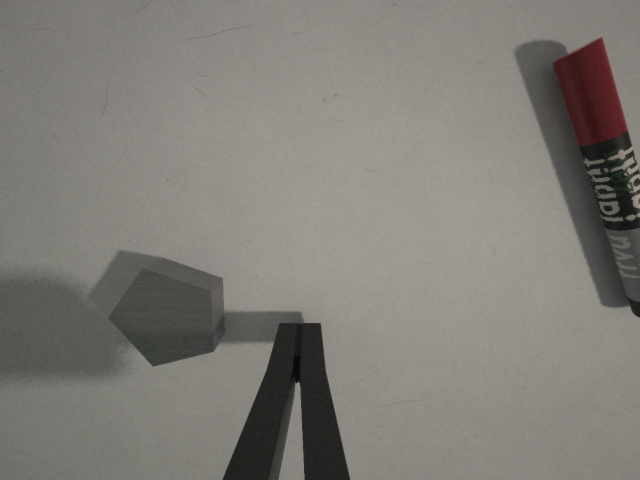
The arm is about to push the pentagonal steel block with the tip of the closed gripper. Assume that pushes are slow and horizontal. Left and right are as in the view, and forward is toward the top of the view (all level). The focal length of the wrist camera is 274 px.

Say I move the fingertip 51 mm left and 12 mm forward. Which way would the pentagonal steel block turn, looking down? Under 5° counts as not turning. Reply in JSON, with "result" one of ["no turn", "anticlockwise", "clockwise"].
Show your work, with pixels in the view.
The push goes from (300, 336) to (204, 317).
In the view, it goes mostly left.
The center of mass is at (174, 311).
The push's line passes through the center of mass.
Pushing left, through the center of mass, slides it with almost no turn.
Answer: {"result": "no turn"}

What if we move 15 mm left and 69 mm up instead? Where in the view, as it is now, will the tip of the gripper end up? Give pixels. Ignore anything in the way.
(236, 466)
